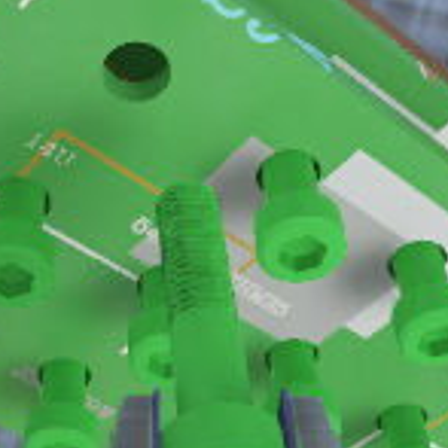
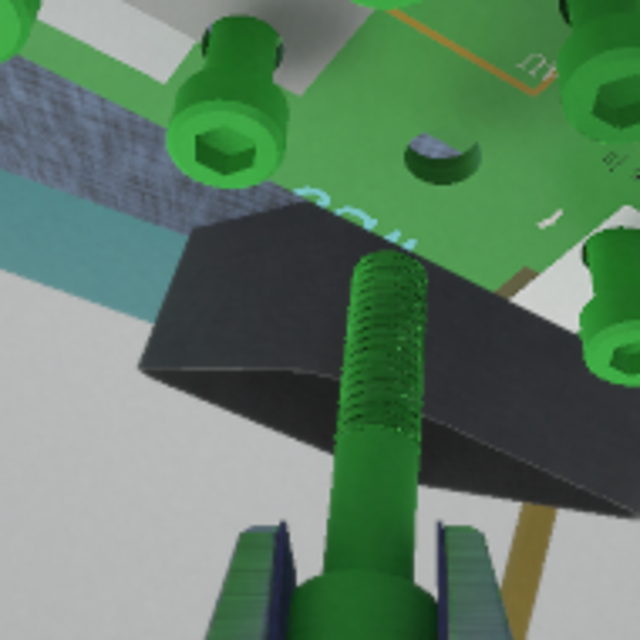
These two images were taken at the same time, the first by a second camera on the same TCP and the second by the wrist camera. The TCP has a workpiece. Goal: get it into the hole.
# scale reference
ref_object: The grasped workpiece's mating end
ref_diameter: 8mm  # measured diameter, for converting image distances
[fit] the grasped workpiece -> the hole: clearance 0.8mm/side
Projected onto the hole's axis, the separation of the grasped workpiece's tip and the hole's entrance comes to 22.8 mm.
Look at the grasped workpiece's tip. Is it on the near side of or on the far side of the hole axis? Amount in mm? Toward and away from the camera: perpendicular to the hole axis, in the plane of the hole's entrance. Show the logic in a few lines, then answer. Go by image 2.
Image 2: tip at (390, 274), hole at (442, 157)
Image 1: tip at (186, 204), hole at (136, 72)
Let g be the gap along the axis, d the offset away from image 2's camera, and s the offset to the right in image 2
s ≈ -6.2 mm
In image 2 it looks 12.2 mm out along the axis: 0.68 g + 0.73 d + 0.02 s = 12.2
In image 1 it looks 15.9 mm out along the axis: 0.54 g - 0.84 d - 0.02 s = 15.9
Solving: g = 22.7 mm, d = -4.2 mm
Answer: near side, 4.2 mm
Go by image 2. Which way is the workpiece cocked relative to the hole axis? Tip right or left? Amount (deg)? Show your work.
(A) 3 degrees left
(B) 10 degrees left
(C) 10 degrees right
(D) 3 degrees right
Tip at (390, 274)
30 mm back along its center line: (371, 534)
If it were straight, that would be at (387, 535)
The difference has a component of 16.9 px left
At about 11.54 px/mm, that's 16.9 / 11.54 = 1.5 mm
Its tail end leans asin(1.5 / 30) = 3° that way, so its tip points right
Answer: D
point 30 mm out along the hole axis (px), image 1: (137, 215)
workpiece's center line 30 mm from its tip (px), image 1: (212, 390)
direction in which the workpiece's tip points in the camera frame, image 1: [-0.05, -0.71, 0.70]
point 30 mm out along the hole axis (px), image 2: (450, 353)
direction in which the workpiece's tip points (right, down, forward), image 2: [0.09, -0.66, 0.75]
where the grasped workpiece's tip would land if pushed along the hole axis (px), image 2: (391, 132)
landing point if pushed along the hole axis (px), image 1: (180, 99)
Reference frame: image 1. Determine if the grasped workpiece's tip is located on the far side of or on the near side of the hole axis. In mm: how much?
far side, 4.6 mm
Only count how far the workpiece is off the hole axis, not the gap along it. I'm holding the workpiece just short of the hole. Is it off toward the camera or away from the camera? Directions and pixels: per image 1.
It's off away from the camera.
